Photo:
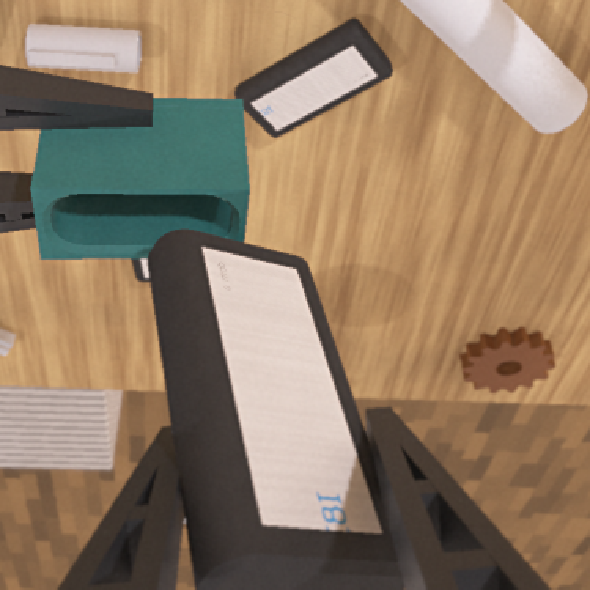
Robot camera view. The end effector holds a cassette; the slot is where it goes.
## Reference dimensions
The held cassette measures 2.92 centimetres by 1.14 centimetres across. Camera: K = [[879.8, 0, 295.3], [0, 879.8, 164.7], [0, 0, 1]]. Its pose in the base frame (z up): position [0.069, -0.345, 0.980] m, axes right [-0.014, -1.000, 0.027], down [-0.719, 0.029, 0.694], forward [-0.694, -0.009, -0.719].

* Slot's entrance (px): (142, 225)
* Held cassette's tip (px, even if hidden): (229, 261)
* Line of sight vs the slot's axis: 47°
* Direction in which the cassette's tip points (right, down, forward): [-0.23, -0.62, 0.75]
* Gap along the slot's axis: 5.3 mm
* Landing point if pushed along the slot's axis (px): (228, 238)
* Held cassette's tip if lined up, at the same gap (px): (142, 248)

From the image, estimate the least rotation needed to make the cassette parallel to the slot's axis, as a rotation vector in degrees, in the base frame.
[-8, -4, 0]

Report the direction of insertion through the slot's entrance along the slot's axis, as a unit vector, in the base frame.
[0.00, 0.07, -1.00]

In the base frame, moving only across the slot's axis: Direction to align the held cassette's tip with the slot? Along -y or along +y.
+y

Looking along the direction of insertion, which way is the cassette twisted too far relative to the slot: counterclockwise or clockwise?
clockwise

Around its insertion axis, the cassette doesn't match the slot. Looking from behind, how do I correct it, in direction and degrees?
Counter-clockwise by 24°

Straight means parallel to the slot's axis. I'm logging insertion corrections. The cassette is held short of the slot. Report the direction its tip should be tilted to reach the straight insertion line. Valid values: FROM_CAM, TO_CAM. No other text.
TO_CAM

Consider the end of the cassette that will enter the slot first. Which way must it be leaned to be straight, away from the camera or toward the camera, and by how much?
Toward the camera, 5°

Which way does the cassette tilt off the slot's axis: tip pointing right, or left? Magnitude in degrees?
7° left

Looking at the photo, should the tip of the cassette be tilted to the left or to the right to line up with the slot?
To the right.

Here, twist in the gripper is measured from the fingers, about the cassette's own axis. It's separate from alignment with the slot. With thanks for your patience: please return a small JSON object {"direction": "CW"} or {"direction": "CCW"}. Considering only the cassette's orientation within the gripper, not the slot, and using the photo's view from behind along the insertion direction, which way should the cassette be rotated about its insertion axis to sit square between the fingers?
{"direction": "CCW"}

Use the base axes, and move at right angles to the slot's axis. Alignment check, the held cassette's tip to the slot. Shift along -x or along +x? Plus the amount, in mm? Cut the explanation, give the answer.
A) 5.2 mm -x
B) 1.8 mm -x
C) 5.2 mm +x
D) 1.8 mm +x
C

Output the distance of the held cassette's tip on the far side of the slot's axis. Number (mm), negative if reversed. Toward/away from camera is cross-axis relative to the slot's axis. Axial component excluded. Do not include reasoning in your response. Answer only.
3.9
